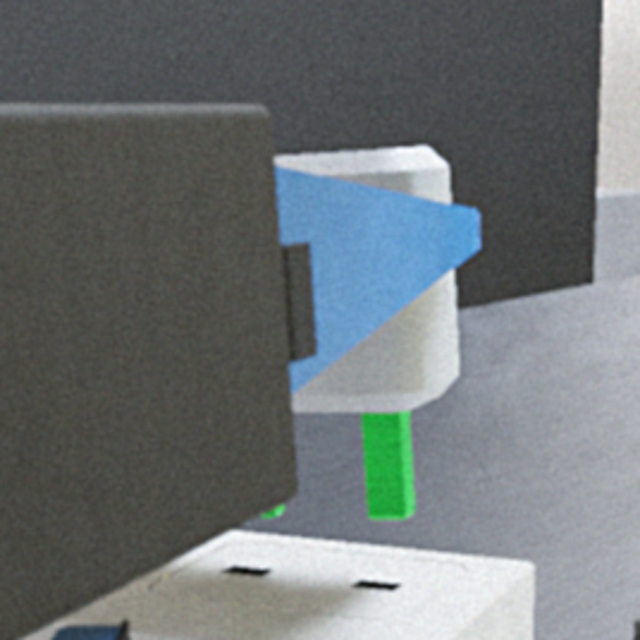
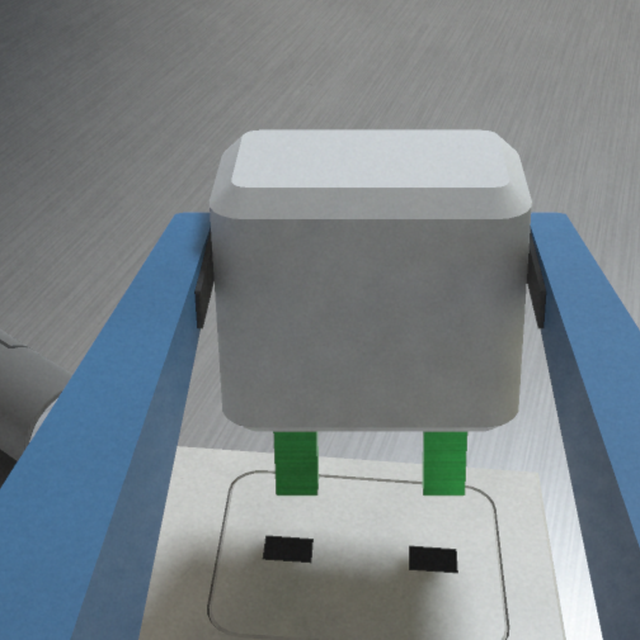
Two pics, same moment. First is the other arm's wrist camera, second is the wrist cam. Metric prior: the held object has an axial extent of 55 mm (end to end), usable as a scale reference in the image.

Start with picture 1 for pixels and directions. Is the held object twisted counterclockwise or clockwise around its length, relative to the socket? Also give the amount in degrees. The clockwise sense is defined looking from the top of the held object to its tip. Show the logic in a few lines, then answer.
Across its tip, its midline runs from (243, 515) to (410, 517)
Matched to the socket, that would run from (244, 514) to (410, 517)
So it's rolled about 1° counterclockwise
=> Counterclockwise, 1 deg
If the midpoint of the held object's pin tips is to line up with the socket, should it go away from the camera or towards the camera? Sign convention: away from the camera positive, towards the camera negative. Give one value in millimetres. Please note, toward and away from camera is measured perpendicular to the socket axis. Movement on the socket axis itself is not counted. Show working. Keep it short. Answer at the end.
Picture 1: tip at (325, 516), socket at (311, 577)
Picture 2: tip at (370, 489), socket at (360, 554)
Let g be the gap along the axis, d the offset away from picture 1's camera, and s the offset to the right in picture 1
s ≈ 2.3 mm
In picture 1 it looks 9.6 mm out along the axis: 0.96 g + 0.27 d = 9.6
In picture 2 it looks 0.5 mm across the axis (right is positive): -0.43 d + 0.9 s = 0.5
Solving: g = 9.0 mm, d = 3.7 mm
=> -3.7
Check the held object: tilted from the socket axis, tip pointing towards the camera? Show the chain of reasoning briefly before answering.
If it were straight, the held object would be seen about 76° from end-on
It's seen about 79° from end-on
Its top leans 79 - 76 = 3° away from the camera, so its tip points towards the camera
=> Yes
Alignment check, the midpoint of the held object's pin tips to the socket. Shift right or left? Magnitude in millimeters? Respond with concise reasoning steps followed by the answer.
Tip at (325, 516), socket at (311, 577)
Gap along the axis ≈ 9.0 mm
Pushed straight in, it lands at (325, 571)
Its miss has a component of 14.4 px right
Scale that way ≈ 6.37 px/mm
Offset = 14.4 / 6.37 = 2.3 mm
=> Left, 2.3 mm
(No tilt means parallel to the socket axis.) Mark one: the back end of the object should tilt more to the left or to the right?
right
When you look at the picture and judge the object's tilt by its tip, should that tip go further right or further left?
The tip should go further left.
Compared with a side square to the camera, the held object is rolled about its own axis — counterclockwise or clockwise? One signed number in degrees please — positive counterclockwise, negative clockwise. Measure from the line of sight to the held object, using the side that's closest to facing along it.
-23
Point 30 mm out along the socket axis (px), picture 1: (310, 387)
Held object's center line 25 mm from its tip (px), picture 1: (314, 356)
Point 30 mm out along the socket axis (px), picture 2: (376, 392)
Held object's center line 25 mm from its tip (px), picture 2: (370, 350)
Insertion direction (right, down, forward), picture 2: [-0.08, 0.90, 0.42]
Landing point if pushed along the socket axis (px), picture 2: (366, 534)
